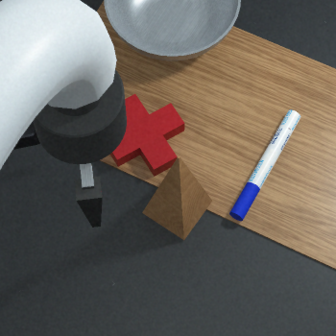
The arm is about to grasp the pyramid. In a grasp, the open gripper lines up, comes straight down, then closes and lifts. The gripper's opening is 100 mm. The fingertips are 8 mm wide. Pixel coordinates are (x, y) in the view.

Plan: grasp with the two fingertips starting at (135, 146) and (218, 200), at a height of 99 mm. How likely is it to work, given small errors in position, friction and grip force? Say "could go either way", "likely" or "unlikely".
likely
